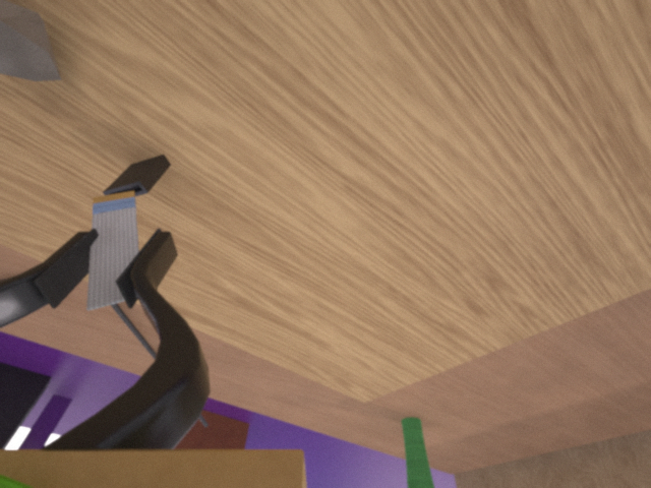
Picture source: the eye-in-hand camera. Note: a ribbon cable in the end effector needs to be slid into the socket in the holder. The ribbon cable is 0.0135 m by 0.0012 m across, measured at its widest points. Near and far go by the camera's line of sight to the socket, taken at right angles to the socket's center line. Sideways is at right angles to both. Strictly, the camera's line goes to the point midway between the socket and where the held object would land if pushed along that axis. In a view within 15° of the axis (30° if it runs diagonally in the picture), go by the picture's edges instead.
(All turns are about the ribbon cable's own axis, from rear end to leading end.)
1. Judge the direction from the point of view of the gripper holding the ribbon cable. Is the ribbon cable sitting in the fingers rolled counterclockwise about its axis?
no
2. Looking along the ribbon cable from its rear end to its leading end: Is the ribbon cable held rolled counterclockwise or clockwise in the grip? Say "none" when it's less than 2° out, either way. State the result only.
clockwise
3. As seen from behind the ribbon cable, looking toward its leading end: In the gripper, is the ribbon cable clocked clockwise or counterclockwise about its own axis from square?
clockwise
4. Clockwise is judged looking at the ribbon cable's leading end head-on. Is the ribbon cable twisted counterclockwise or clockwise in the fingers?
counterclockwise
